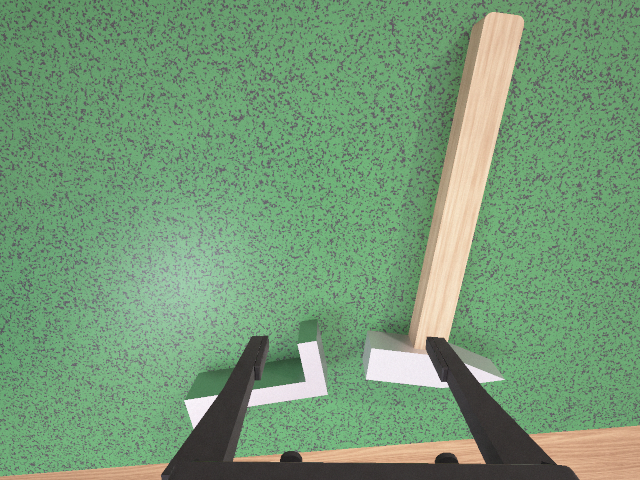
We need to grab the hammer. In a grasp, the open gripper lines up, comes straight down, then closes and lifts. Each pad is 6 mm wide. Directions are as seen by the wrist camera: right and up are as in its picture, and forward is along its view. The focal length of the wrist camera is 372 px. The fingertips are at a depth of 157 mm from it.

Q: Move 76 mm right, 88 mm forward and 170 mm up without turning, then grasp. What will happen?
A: A finger hits the hammer on the way in.

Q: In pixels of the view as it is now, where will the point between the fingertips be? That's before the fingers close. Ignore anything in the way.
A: (452, 47)
